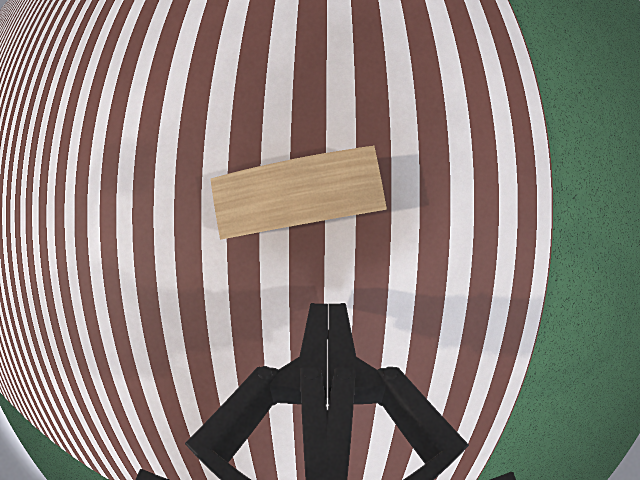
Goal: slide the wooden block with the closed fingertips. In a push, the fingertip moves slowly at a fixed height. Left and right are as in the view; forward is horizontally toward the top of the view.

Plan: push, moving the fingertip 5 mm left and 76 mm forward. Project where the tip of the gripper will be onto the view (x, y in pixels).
(317, 145)

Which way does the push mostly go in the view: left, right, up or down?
up

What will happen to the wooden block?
It slides, and turns counterclockwise by about 45° (seen from above).

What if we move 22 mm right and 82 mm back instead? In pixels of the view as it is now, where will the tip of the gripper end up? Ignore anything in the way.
(363, 435)

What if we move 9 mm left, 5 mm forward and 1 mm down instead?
(309, 301)
